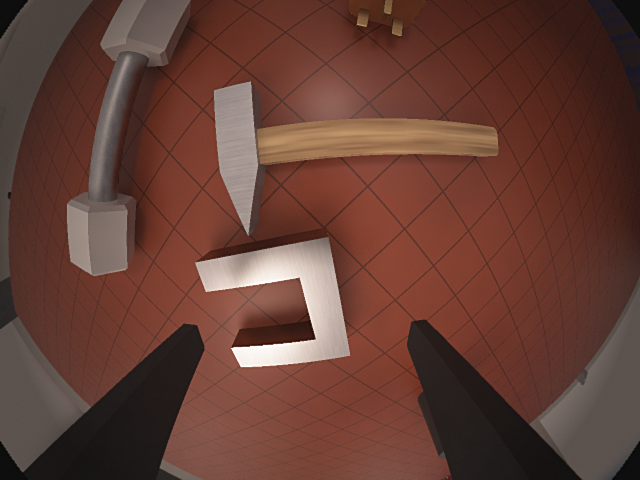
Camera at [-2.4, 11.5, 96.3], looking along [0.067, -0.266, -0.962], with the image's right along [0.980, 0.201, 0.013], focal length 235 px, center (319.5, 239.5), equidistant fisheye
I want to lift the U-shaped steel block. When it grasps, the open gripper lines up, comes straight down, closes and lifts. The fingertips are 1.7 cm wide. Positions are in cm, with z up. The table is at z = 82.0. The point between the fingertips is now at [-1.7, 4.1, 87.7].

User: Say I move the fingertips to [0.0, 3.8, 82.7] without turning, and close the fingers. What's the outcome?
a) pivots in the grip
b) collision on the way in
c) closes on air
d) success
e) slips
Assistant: d
